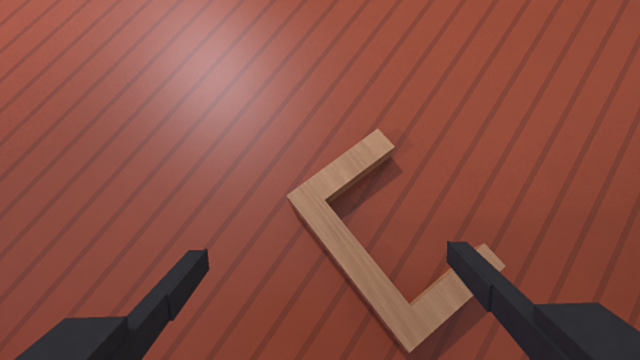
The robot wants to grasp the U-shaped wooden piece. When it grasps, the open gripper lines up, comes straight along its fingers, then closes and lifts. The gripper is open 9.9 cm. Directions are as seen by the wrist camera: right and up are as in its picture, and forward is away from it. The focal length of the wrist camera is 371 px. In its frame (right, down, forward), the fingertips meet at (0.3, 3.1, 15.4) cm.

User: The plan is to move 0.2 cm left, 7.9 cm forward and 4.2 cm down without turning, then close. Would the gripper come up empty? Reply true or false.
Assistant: true

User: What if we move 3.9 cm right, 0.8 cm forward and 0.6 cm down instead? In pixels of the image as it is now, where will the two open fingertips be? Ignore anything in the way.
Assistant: (303, 267) and (529, 260)
